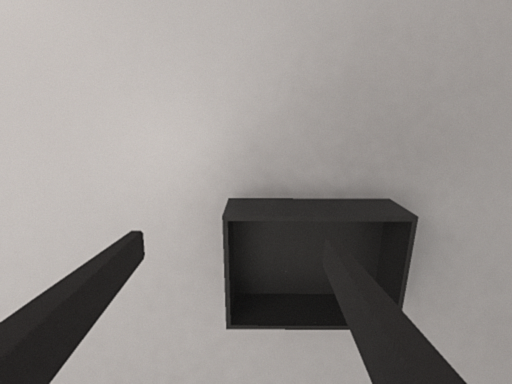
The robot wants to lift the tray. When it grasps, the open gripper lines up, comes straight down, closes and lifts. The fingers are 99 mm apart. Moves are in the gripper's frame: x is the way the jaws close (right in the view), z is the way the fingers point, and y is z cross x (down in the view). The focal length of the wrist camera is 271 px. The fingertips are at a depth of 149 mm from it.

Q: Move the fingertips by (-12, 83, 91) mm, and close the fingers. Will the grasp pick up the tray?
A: Yes.

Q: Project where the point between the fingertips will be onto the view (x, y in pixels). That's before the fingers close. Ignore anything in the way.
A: (227, 281)

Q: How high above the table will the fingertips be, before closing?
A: 13 mm
